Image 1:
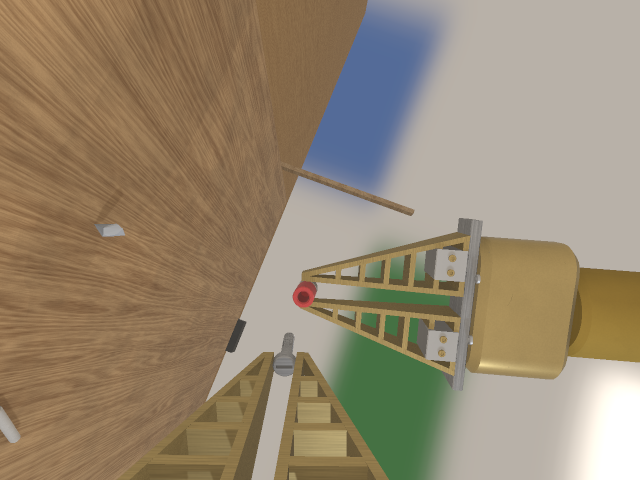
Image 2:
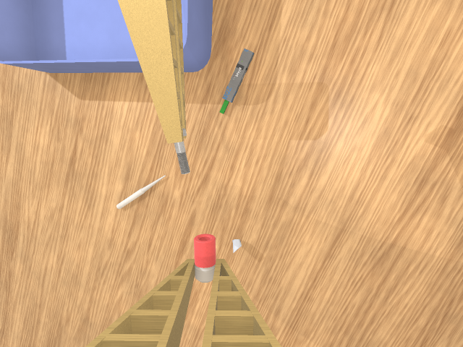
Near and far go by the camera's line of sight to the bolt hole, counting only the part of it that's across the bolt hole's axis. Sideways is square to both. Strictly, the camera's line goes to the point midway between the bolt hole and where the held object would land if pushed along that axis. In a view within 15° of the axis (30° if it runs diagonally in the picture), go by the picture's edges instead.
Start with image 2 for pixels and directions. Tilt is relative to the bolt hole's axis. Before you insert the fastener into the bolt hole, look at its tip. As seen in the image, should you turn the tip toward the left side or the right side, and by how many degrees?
The left side, 10 degrees
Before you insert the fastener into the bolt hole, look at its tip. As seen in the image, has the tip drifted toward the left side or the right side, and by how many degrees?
The right side, 10 degrees
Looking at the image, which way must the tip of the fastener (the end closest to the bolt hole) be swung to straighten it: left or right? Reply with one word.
left
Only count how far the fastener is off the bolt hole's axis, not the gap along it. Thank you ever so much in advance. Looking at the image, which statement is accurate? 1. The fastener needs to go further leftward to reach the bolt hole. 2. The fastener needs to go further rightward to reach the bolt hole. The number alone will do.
2
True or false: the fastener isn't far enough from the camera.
False
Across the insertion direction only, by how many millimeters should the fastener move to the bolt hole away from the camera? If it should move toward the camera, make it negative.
-2.5 mm
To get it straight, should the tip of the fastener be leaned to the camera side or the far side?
Lean it 4° to the camera side.
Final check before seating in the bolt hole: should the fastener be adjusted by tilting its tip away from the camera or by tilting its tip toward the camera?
It should be adjusted by tilting its tip 4° toward the camera.
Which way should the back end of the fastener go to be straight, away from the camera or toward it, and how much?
Away from the camera, 4 degrees.
